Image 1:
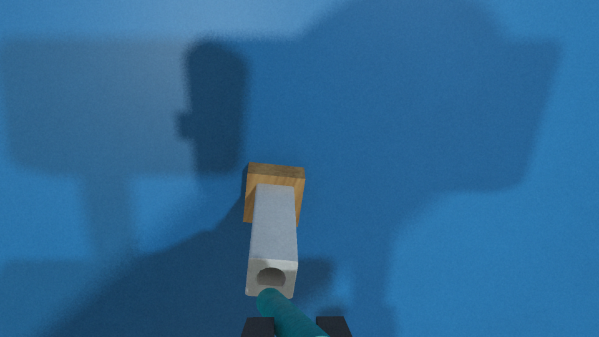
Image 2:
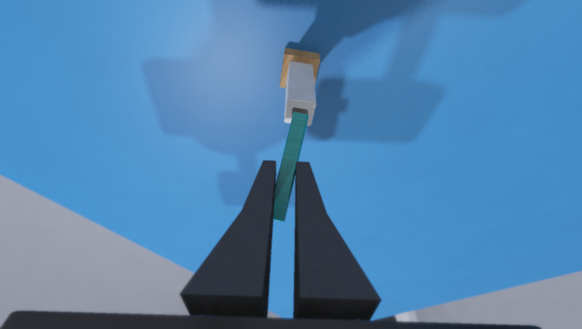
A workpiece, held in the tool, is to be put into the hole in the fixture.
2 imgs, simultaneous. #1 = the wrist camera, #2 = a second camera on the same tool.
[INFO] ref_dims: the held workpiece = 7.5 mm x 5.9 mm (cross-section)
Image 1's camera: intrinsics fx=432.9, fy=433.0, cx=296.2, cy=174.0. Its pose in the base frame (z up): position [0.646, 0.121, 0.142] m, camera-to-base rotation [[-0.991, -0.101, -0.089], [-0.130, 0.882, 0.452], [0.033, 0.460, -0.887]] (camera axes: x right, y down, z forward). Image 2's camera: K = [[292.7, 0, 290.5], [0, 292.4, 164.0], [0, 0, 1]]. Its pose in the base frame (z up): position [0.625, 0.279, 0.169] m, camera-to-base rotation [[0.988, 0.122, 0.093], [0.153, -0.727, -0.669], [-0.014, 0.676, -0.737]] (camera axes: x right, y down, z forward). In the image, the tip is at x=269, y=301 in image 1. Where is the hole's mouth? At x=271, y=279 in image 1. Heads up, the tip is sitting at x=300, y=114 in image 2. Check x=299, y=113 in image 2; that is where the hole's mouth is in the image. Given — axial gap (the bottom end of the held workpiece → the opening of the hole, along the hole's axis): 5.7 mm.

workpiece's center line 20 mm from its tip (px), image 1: x=284, y=318
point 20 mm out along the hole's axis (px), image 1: x=269, y=336
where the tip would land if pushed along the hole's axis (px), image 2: x=300, y=108
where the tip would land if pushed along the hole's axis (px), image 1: x=270, y=287
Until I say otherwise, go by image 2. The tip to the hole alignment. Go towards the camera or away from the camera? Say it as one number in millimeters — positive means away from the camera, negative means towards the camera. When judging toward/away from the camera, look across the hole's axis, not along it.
2.7
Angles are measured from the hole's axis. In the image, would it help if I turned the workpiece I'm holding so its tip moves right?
No
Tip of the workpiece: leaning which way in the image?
Right
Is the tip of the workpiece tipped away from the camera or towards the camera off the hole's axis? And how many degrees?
32 degrees towards
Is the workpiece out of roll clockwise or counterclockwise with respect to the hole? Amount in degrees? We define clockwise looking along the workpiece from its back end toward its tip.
7 degrees counterclockwise
